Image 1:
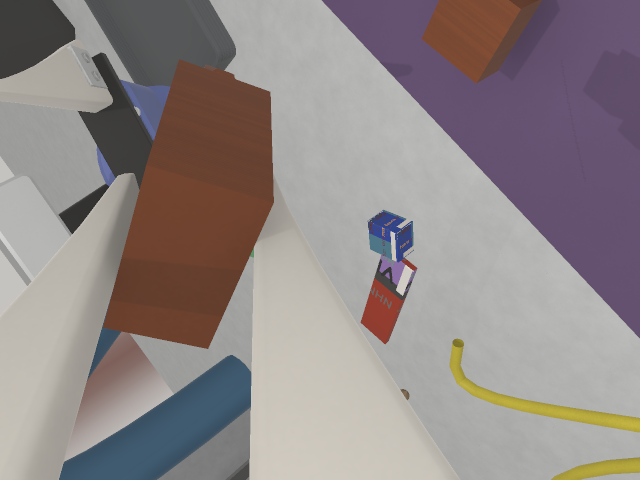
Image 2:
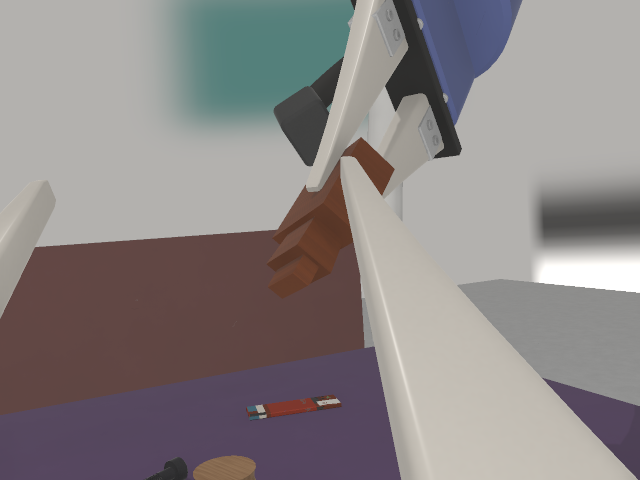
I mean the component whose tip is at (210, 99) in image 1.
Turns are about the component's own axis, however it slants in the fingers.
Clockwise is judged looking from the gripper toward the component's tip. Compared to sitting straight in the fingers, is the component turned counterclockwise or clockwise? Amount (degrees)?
clockwise, 25 deg
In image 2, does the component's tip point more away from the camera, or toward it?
toward
